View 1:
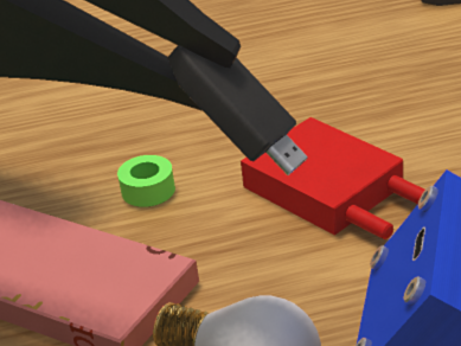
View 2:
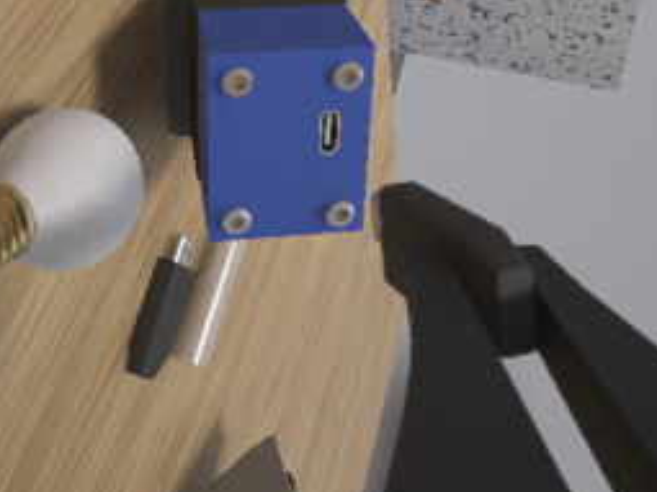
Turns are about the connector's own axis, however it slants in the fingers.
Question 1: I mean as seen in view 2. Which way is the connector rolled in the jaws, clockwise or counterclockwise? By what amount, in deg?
4.1° counterclockwise
